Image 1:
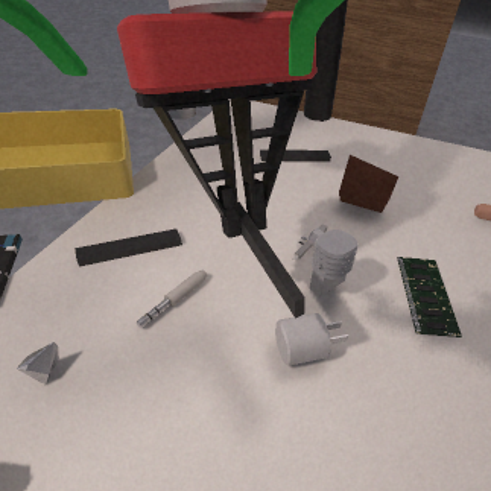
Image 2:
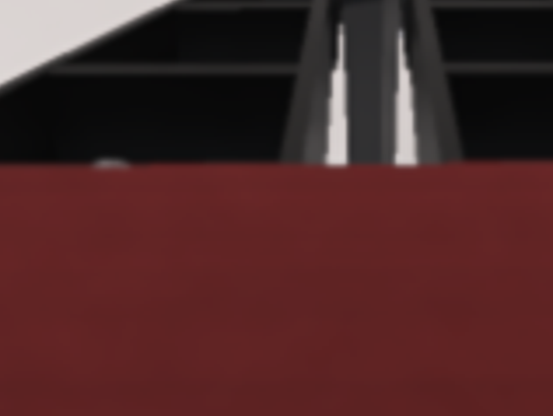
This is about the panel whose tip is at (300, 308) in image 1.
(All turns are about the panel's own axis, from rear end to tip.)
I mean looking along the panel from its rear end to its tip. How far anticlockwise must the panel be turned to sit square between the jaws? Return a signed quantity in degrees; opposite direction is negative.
+11

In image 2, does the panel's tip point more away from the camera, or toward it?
away
